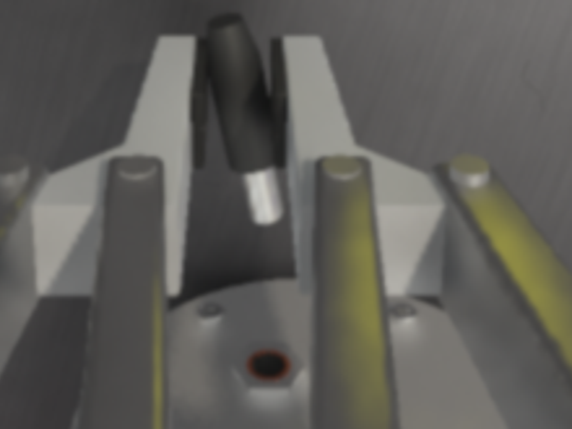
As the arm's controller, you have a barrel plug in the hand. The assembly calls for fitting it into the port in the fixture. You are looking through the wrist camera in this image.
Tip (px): (267, 217)
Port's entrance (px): (268, 364)
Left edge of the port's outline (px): (251, 364)
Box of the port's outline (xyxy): [251, 352, 285, 377]
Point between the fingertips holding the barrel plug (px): (239, 70)
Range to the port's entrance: 19.3 cm
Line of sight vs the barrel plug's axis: 58°
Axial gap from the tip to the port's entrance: 29.7 mm
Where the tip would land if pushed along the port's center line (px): (266, 367)
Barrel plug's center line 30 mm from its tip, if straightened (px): (269, 50)
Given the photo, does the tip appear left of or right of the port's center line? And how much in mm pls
Left, 0.3 mm
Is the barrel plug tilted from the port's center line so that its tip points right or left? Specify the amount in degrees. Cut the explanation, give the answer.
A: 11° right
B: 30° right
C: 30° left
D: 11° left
A
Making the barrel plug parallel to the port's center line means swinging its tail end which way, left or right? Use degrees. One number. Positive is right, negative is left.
11
